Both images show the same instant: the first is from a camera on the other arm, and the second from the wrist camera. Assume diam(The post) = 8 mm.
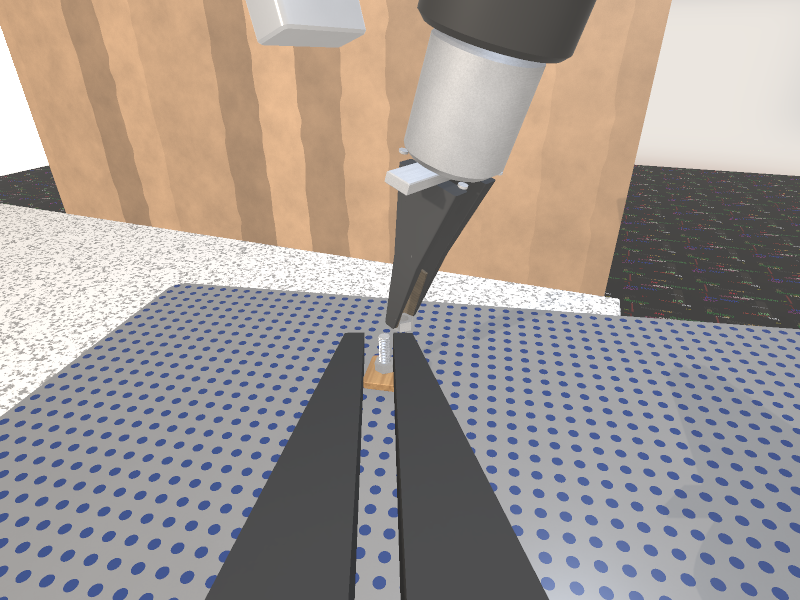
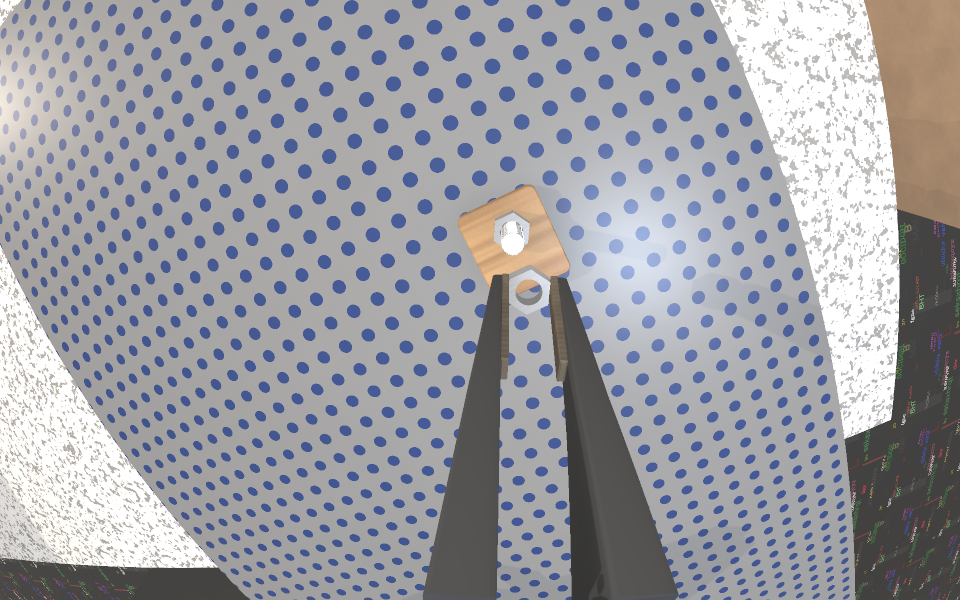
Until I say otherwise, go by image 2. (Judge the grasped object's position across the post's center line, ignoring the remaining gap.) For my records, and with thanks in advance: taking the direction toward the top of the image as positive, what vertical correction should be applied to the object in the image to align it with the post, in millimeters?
+12 mm

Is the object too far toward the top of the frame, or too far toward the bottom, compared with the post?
Too far toward the bottom

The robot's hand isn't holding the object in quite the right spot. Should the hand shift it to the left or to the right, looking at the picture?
It should shift it to the left.

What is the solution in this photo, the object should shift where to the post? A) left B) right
A
